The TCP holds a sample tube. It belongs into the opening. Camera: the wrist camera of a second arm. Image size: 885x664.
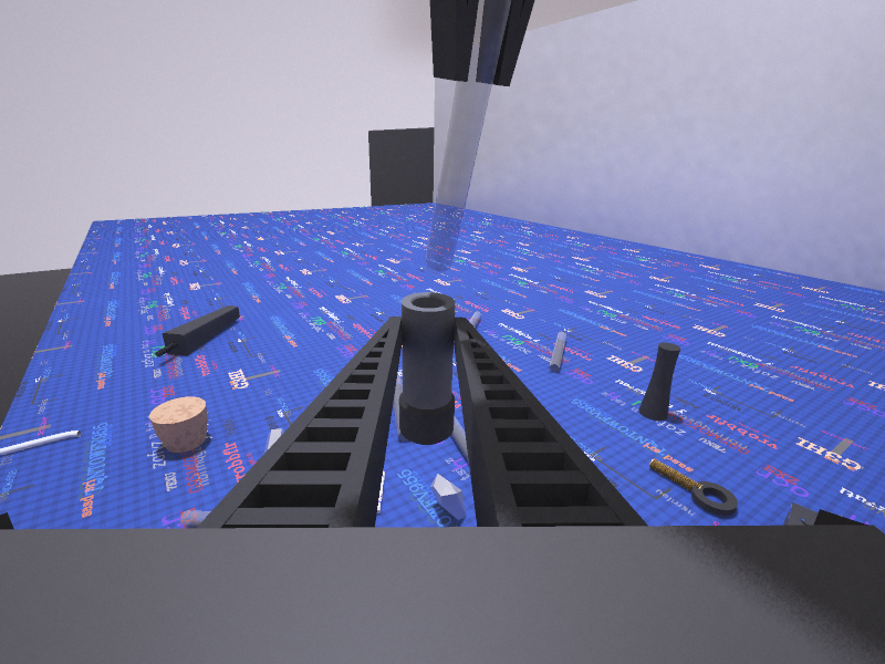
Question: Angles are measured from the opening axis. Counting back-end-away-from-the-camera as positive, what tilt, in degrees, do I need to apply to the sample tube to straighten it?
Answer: 19 degrees

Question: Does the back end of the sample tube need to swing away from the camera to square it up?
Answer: Yes

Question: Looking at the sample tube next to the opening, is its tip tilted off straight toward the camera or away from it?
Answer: Its tip is tilted off away from the camera.

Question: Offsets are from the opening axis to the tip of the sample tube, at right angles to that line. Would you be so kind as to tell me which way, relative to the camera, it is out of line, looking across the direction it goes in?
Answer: Away from the camera

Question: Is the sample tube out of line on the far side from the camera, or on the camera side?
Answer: On the far side from the camera, 11 mm.

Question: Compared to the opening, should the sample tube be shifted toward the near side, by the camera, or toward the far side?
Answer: Toward the near side, 11 mm.

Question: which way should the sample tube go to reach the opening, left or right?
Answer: left

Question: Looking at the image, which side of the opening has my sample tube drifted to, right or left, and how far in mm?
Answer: Right, 3 mm

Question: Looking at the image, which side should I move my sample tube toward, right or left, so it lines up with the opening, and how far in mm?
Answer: Left, 3 mm

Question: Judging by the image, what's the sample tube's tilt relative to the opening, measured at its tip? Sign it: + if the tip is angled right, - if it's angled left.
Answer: -8°

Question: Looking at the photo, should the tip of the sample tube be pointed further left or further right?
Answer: It should be pointed further right.

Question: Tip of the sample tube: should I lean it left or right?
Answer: Right.
